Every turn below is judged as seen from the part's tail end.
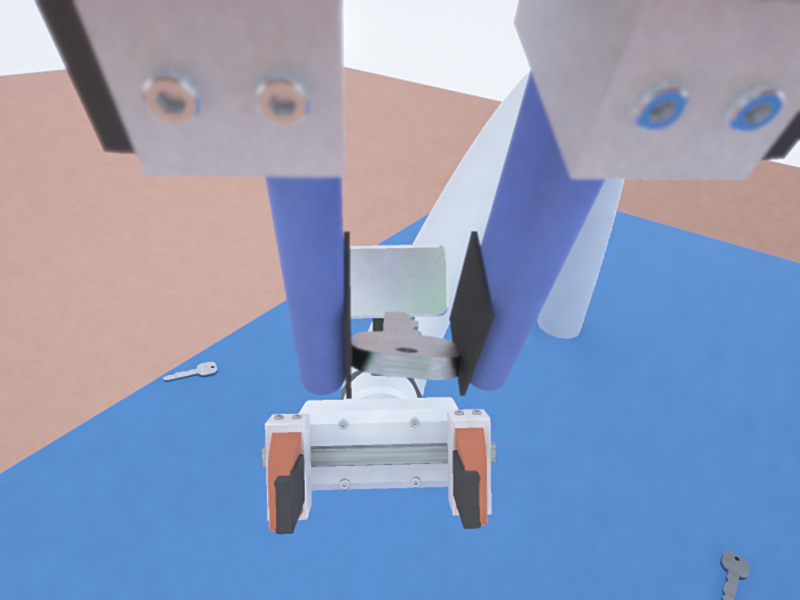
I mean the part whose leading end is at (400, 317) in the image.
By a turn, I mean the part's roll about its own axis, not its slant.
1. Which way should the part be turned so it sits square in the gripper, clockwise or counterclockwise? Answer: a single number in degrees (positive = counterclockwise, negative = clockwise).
+6
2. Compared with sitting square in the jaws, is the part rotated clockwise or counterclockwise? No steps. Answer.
clockwise
